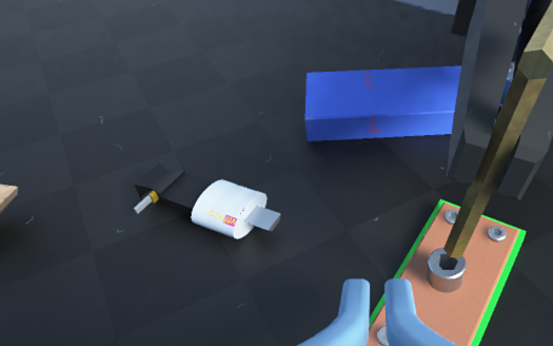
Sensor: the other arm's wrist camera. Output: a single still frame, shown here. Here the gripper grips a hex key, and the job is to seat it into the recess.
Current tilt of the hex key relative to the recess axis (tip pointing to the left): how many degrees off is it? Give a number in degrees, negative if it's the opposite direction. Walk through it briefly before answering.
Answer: Tip at [453, 250]
50 mm back along its center line: [528, 81]
If it were straight, that would be at [482, 73]
The difference has a component of 46.8 px to the right
At about 6.3 px/mm, that's 46.8 / 6.3 = 7.4 mm
Its rear end leans asin(7.4 / 50) = 9° that way, so its tip points to the left
Answer: 9

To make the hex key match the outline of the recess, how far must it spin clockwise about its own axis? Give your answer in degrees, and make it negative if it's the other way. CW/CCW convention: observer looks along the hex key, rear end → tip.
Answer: 2

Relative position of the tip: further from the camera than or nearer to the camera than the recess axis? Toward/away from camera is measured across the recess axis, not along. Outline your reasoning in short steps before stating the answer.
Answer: Tip at [453, 250], recess at [447, 261]
Gap along the axis ≈ 11.6 mm
Pushed straight in, it lands at [449, 275]
Its miss has a component of 13.4 px nearer to the camera
Scale that way ≈ 3.18 px/mm
Offset = 13.4 / 3.18 = 4.2 mm
Answer: nearer

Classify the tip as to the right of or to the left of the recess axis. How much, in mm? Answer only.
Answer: 1.2 mm right

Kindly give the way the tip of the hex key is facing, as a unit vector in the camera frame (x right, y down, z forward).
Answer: [-0.10, 0.64, 0.76]

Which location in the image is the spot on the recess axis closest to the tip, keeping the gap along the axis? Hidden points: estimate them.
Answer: [451, 235]
